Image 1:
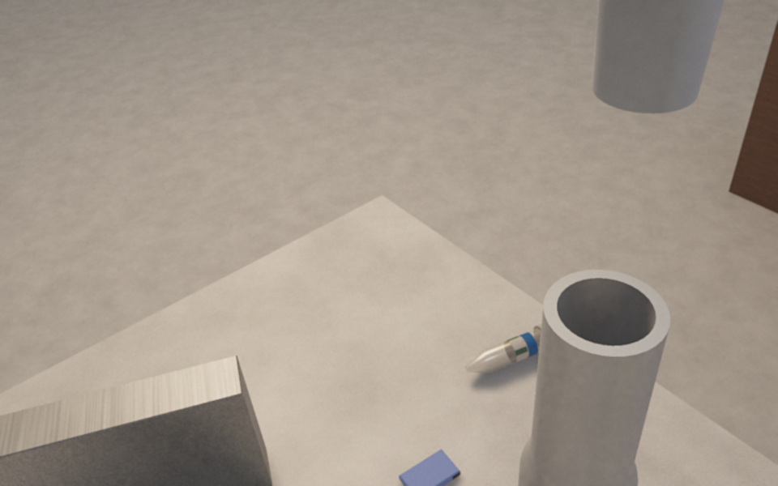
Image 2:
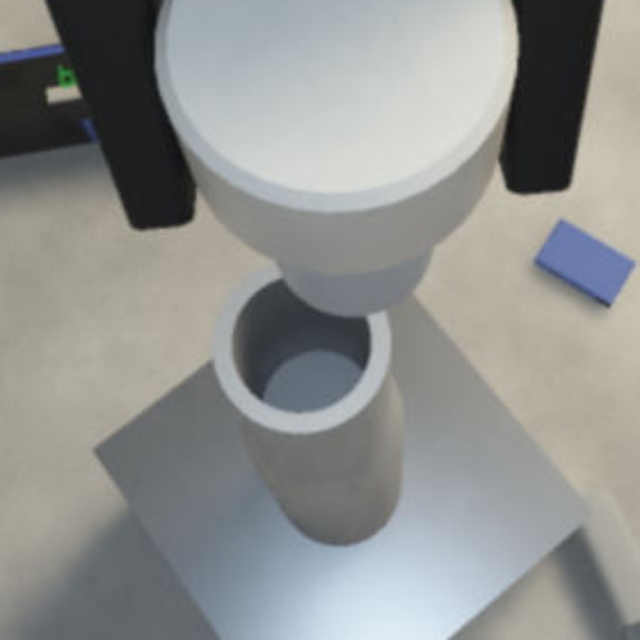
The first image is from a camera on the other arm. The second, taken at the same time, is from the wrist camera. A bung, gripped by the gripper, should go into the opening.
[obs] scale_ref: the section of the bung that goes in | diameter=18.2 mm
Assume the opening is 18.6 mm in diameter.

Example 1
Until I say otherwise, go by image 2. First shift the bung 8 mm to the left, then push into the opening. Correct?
Yes. It's already straight, so go ahead.
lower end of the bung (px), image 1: (644, 88)
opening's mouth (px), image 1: (605, 310)
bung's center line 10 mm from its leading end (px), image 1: (654, 29)
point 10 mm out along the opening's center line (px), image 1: (612, 271)
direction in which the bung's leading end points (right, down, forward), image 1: [0.07, 0.77, 0.63]
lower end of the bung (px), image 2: (353, 237)
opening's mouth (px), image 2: (301, 342)
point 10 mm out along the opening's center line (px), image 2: (296, 323)
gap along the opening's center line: 43 mm
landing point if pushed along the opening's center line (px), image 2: (362, 338)
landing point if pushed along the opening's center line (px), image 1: (610, 282)

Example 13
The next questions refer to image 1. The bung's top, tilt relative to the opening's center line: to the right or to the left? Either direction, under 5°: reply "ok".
ok
